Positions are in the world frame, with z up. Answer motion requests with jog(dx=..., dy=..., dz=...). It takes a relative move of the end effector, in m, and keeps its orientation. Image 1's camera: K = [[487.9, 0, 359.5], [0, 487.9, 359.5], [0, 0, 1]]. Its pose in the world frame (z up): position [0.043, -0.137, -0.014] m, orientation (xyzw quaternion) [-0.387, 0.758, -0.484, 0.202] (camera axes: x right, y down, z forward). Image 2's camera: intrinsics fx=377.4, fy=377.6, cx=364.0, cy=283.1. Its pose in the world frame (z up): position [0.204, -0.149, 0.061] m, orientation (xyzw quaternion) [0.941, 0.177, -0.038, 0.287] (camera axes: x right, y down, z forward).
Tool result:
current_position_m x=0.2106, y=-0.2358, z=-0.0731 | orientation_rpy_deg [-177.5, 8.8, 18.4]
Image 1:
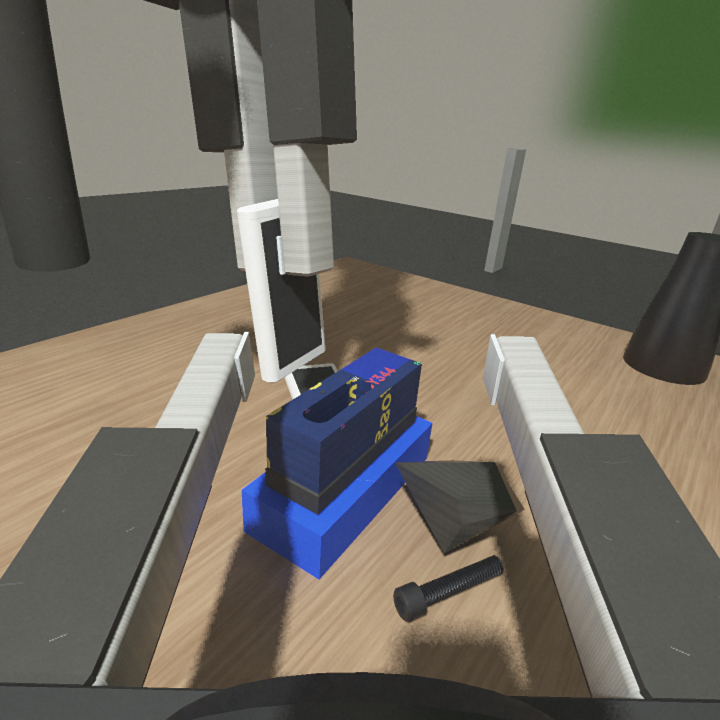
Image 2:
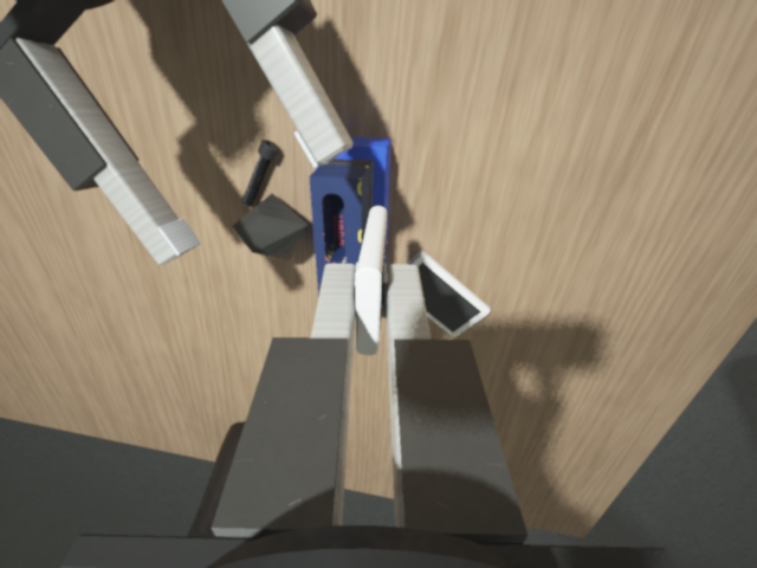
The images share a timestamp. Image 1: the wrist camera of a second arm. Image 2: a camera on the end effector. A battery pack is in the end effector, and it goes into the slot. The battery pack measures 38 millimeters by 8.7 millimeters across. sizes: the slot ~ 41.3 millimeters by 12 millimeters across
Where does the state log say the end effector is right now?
x=0.2106, y=-0.2358, z=-0.0731
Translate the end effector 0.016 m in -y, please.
jog(dx=0.0000, dy=-0.0160, dz=0.0000)
